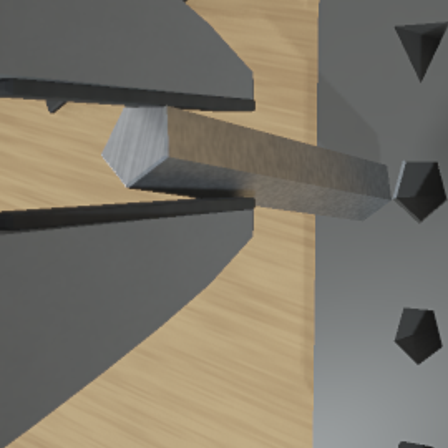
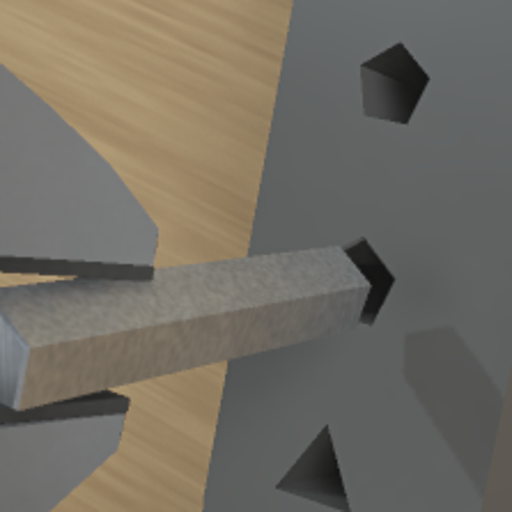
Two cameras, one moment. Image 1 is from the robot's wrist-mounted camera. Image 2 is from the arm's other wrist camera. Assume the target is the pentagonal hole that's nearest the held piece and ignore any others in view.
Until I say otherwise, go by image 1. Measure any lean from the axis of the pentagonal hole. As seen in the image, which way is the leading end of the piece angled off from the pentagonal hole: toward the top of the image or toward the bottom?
bottom

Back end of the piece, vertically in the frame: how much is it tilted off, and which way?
10°, up

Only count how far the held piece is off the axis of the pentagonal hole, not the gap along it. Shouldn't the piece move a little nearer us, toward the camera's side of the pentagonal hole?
Yes

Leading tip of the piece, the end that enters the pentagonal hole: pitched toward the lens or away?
Away

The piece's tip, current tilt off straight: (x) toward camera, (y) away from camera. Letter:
y

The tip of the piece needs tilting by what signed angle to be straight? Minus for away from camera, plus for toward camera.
+5°
